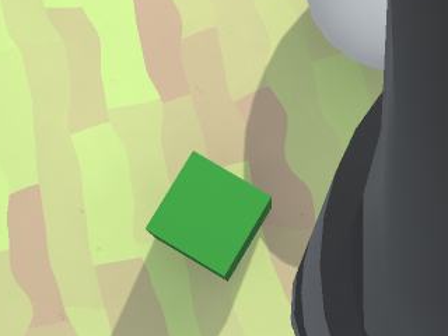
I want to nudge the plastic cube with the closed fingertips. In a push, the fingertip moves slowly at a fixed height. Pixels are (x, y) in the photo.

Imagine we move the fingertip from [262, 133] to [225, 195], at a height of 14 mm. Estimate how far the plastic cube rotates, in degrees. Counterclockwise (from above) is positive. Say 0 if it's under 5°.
0

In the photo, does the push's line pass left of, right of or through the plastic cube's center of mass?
Through it

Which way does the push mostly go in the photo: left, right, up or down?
down
